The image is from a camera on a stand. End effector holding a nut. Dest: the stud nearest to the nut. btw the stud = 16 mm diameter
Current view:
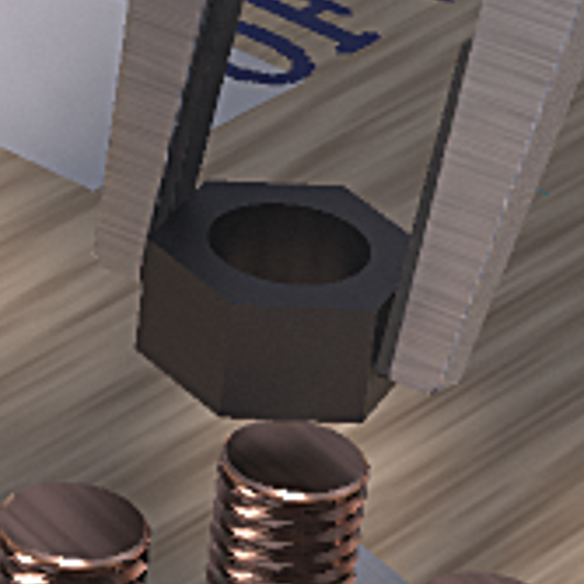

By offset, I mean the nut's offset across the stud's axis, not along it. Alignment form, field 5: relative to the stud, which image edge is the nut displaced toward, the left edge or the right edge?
Left edge
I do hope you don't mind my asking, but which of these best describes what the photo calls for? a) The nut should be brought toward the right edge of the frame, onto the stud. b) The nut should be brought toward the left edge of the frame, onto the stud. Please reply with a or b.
a
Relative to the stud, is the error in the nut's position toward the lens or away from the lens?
Away from the lens
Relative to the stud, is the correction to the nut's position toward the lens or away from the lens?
Toward the lens
